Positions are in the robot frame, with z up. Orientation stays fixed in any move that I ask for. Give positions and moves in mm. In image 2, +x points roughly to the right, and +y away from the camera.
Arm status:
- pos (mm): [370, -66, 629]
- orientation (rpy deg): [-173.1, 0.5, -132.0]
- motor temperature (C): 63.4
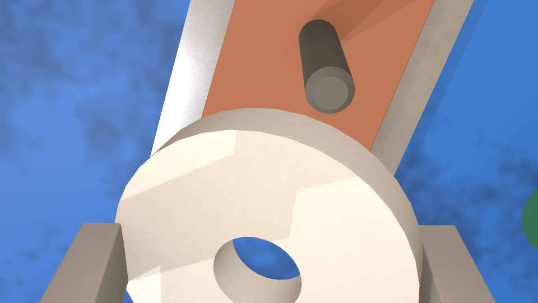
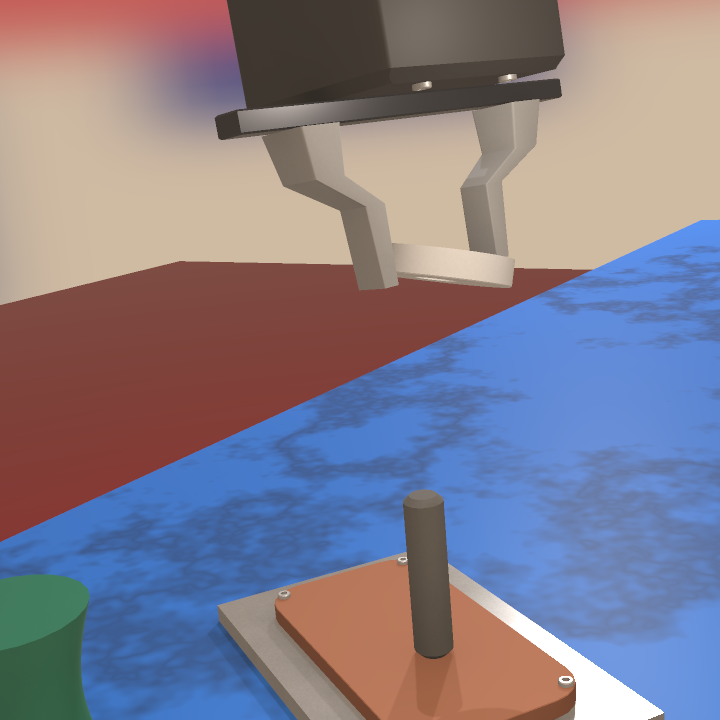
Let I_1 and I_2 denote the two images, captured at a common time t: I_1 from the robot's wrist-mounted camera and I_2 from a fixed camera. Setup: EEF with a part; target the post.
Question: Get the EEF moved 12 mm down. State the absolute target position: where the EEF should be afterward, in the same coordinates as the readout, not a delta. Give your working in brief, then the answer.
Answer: Now at [370, -66, 629]
Move by [0, 0, -12]
x: 370 + 0 = 370
y: -66 + 0 = -66
z: 629 - 12 = 617
Answer: [370, -66, 617]

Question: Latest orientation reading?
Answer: [-173.1, 0.5, -132.0]
